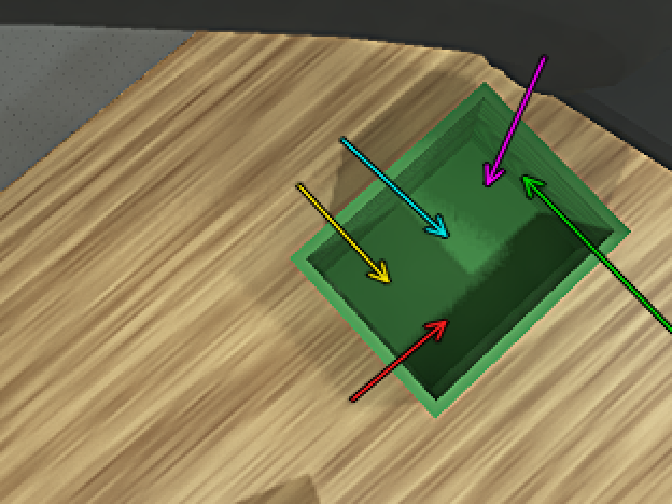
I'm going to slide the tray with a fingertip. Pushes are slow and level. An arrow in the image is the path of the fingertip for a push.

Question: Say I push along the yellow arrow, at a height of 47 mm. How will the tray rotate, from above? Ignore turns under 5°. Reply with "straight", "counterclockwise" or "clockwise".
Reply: counterclockwise
